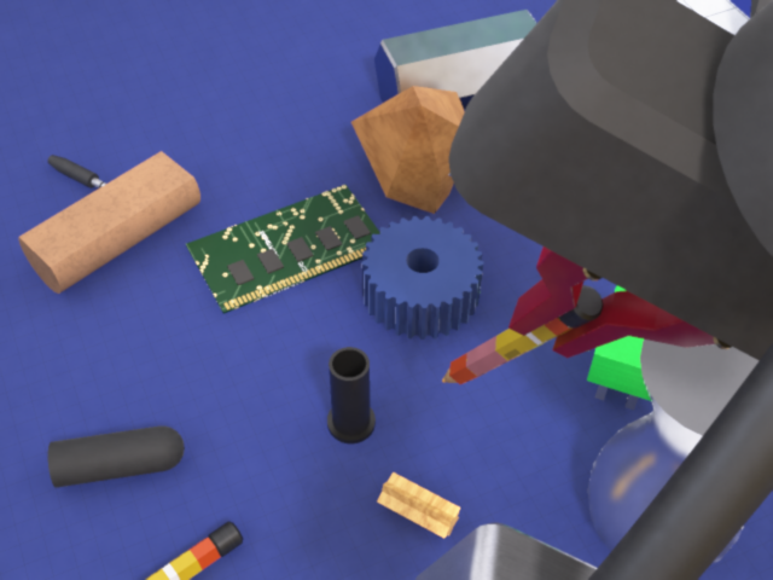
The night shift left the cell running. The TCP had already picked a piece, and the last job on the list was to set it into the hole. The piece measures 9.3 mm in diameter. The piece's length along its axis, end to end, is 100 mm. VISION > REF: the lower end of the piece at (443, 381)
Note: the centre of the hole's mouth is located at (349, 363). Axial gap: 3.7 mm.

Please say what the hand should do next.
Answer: Swing the piece's back end 19° to the left and 21° further from the camera, pivoting on its lower end. Shift the piece 33.1 mm to the left and 8.8 mm further from the camera. Then push it straight in.
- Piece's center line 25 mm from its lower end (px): (472, 365)
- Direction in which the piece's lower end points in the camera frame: [-0.32, 0.29, 0.90]
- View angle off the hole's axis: 35°
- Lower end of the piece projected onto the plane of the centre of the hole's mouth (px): (442, 387)
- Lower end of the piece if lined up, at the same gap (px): (349, 357)
